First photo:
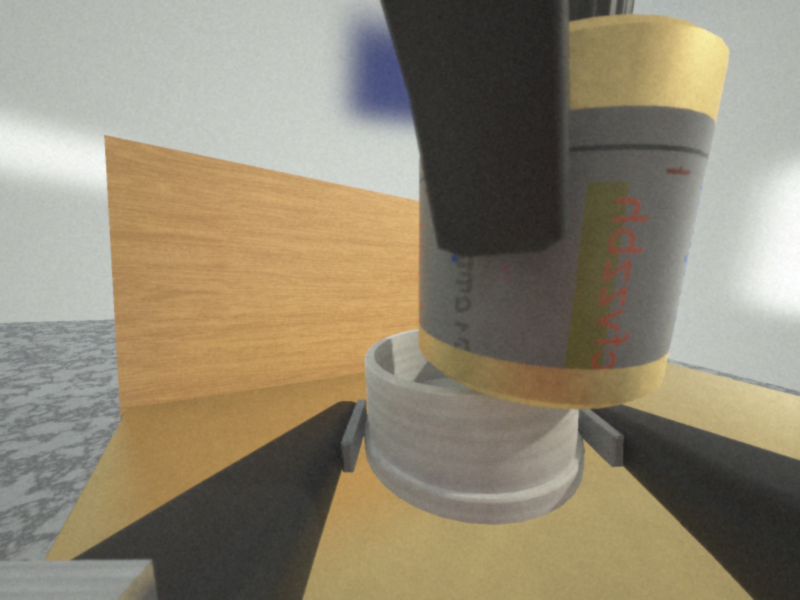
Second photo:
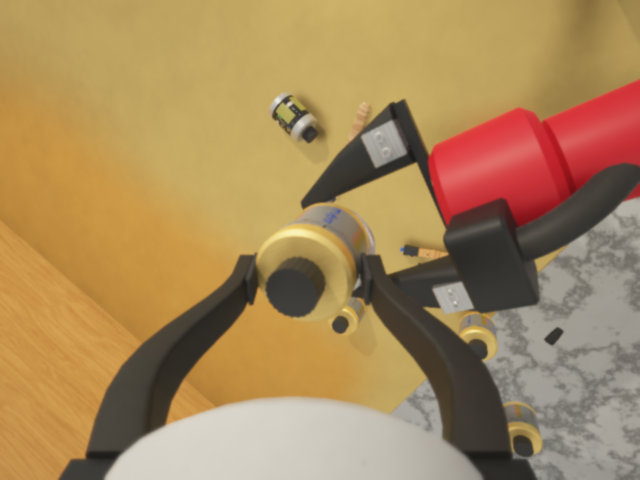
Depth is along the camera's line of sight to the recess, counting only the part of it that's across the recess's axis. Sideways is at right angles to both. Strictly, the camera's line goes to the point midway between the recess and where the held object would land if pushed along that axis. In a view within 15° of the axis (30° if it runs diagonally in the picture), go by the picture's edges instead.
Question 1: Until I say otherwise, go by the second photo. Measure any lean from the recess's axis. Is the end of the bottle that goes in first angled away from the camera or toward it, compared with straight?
away

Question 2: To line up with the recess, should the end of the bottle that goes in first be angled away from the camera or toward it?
toward

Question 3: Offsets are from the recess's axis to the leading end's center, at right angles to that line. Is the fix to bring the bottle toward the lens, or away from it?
Away from the lens, 14.8 mm.

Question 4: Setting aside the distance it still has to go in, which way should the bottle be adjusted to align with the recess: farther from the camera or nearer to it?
Farther

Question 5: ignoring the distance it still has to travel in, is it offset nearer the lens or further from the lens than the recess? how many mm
nearer the lens, 14.8 mm
